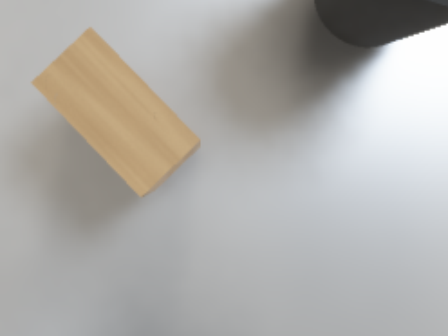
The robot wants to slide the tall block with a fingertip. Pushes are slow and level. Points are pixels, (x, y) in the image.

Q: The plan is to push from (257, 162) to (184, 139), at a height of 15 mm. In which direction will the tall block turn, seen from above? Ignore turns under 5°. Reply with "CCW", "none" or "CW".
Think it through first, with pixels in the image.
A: In the image, it goes mostly left.
The center of mass is at (126, 119). Projected to the push's height, it's at (132, 122).
The push's line passes through the center of mass.
Pushing left, through the center of mass, slides it with almost no turn.
Answer: none
